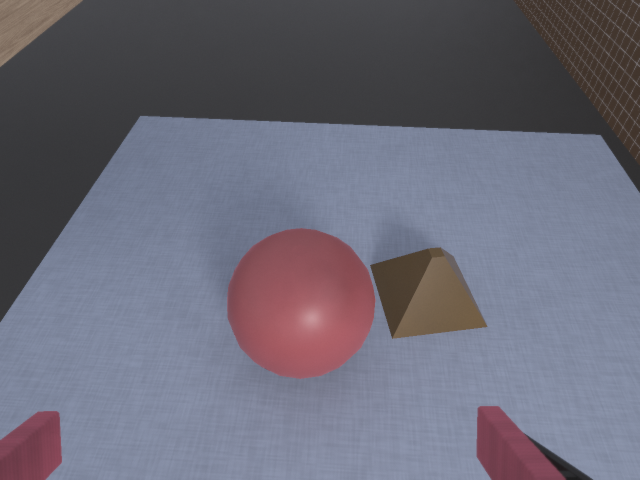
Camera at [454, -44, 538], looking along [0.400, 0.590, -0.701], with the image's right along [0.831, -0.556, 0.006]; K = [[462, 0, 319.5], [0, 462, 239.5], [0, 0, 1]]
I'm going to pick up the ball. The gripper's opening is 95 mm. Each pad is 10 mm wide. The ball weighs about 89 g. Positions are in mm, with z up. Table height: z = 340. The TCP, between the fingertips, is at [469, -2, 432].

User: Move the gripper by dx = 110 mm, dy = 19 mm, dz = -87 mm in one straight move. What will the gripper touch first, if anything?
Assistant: The ball

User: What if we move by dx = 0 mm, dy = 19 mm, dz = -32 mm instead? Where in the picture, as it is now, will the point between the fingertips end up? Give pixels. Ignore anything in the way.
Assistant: [246, 425]

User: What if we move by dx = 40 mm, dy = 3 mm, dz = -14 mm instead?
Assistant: [389, 370]

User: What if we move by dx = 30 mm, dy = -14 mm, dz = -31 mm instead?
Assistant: [393, 463]
